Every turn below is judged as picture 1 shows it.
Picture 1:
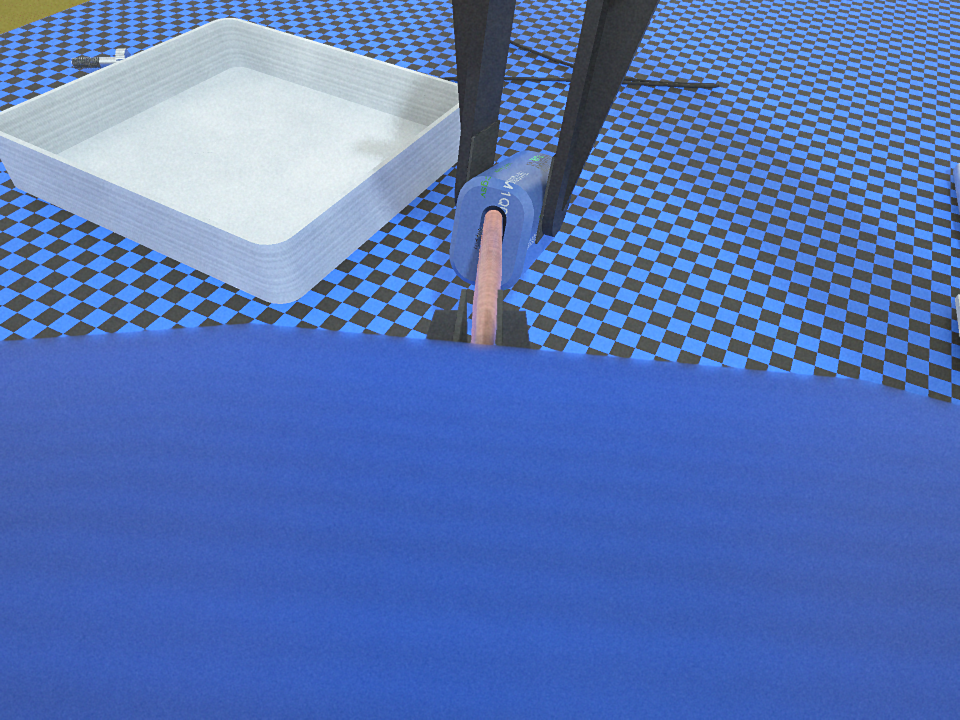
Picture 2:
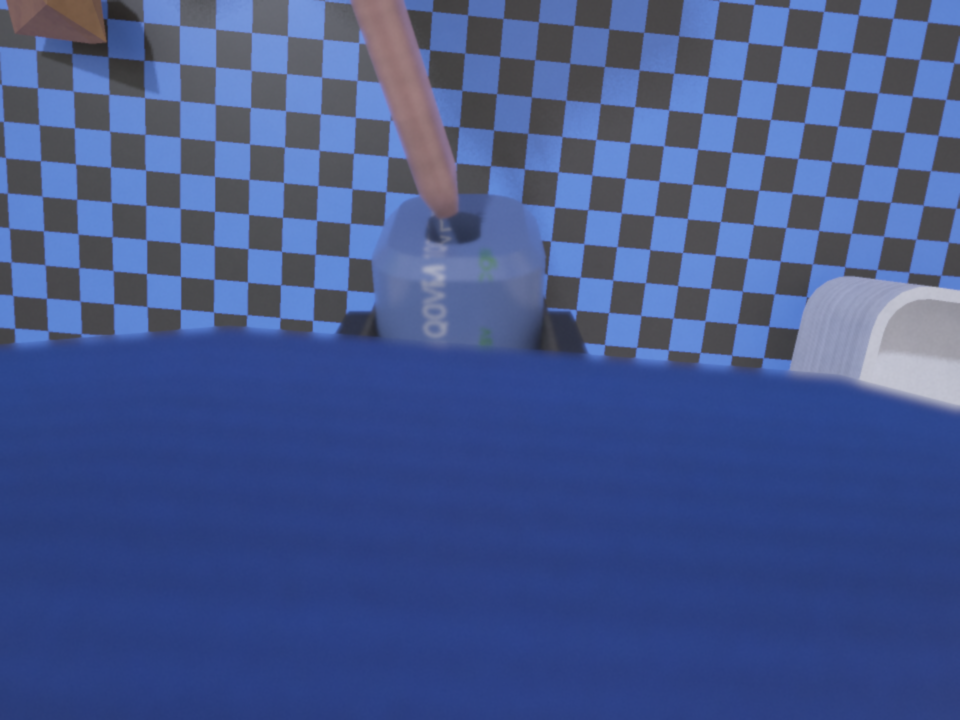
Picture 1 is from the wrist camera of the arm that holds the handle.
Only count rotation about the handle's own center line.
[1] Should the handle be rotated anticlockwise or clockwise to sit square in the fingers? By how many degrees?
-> Anticlockwise, 9.4°

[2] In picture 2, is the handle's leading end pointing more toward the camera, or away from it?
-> Away

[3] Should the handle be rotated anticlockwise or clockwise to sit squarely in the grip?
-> Anticlockwise
